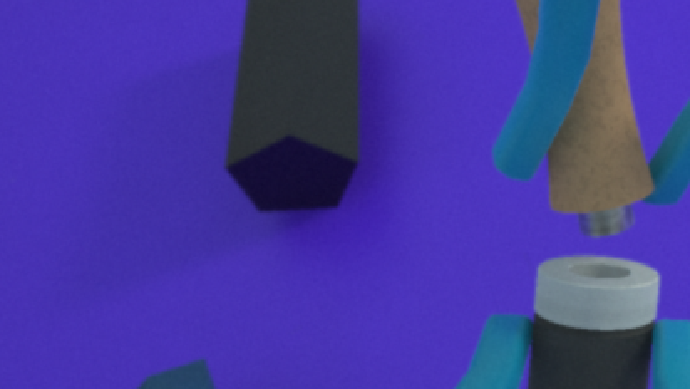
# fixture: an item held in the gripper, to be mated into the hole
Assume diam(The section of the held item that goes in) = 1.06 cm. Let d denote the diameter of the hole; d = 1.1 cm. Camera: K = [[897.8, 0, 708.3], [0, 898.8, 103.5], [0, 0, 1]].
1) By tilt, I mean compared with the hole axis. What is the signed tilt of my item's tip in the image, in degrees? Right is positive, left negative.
14.6°
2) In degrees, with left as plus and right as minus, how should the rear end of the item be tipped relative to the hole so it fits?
-14.6°
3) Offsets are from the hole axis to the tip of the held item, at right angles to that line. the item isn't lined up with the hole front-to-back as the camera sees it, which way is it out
back, away from the camera
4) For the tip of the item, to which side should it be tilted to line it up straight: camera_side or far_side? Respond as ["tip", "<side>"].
["tip", "camera_side"]
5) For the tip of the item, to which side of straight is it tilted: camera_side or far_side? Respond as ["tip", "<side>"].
["tip", "far_side"]
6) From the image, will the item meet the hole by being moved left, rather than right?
Yes
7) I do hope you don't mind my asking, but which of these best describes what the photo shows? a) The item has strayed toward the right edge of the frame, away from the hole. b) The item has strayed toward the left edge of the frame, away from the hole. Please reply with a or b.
a
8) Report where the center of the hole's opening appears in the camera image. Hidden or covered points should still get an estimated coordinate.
[599, 270]
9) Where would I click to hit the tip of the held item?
[607, 227]
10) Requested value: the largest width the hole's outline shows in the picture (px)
61 px
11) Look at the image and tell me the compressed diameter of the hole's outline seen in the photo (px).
15 px
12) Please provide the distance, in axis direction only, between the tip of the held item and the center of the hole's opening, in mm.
5.2 mm
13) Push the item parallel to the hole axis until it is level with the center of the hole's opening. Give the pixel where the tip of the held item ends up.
[605, 254]
